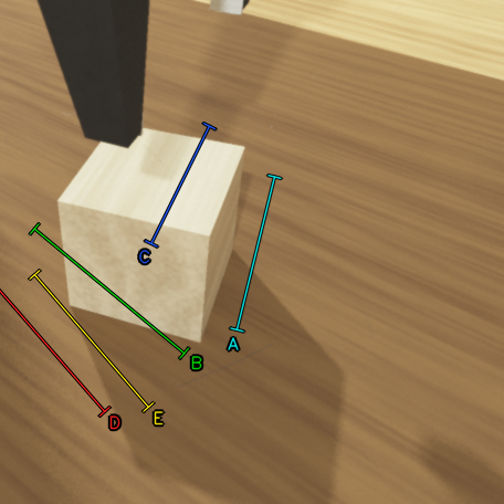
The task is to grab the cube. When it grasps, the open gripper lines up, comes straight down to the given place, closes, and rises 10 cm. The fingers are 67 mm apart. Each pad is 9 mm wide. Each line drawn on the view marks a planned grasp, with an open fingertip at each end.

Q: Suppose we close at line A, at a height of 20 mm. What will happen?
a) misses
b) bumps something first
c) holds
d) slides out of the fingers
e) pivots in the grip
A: a
